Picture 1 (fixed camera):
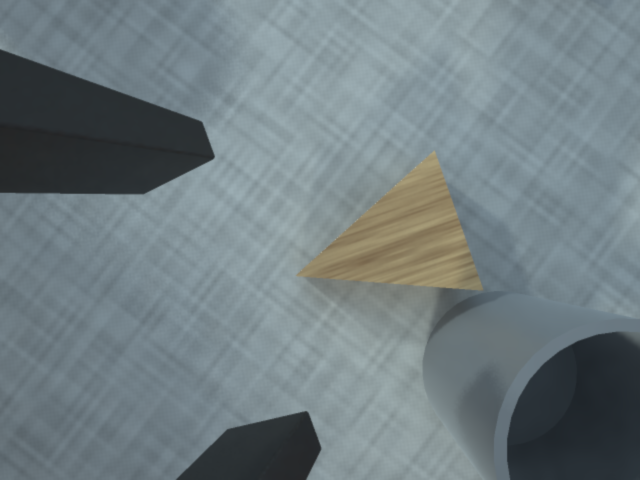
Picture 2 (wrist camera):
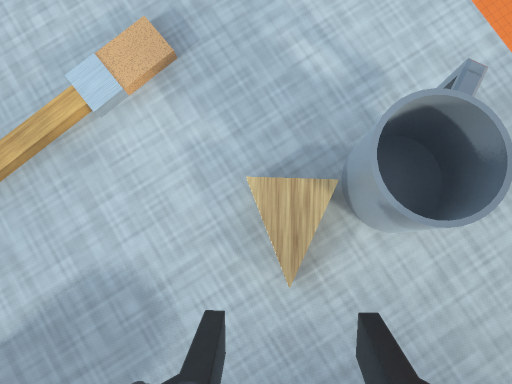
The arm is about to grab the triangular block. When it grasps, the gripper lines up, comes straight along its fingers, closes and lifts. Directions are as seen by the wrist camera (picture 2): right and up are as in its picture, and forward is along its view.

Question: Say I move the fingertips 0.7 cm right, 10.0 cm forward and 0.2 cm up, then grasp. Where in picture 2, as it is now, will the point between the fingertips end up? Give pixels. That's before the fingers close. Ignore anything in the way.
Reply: [288, 278]

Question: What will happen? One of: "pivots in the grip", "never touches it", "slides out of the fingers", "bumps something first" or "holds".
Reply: holds
